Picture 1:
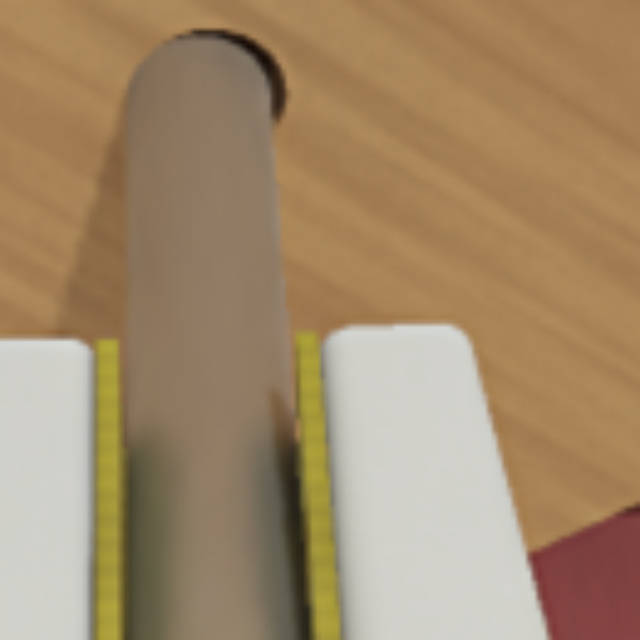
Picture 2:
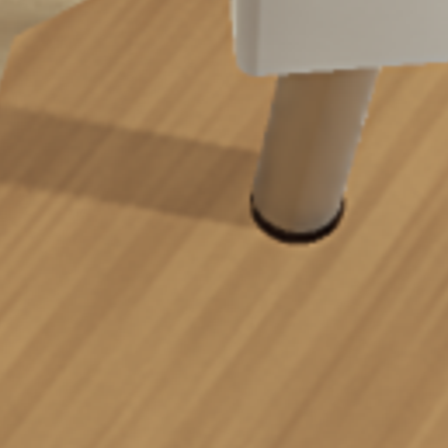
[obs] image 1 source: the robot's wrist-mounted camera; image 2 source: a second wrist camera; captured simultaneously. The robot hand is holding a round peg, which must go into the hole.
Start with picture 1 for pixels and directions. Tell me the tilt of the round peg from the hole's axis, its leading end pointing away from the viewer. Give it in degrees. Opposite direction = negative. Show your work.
Leading end at (197, 101)
30 mm back along its center line: (208, 398)
If it were straight, that would be at (210, 457)
The difference has a component of 56.5 px toward the viewer
At about 17.25 px/mm, that's 56.5 / 17.25 = 3.3 mm
Its tail end leans asin(3.3 / 30) = 6° that way, so its leading end points away from the viewer
Final answer: +6
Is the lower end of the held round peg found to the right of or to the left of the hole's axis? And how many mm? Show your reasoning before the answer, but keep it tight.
Leading end at (197, 101), hole at (209, 95)
Gap along the axis ≈ 0.6 mm
Pushed straight in, it lands at (197, 96)
Its miss has a component of 12.2 px to the left
Scale that way ≈ 18.96 px/mm
Offset = 12.2 / 18.96 = 0.6 mm
Final answer: left, 0.6 mm
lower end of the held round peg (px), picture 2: (296, 193)
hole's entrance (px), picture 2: (297, 203)
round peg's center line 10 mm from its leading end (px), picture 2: (313, 128)
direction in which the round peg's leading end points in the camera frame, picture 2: [-0.14, 0.61, 0.78]
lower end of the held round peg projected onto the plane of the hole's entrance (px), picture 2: (296, 197)
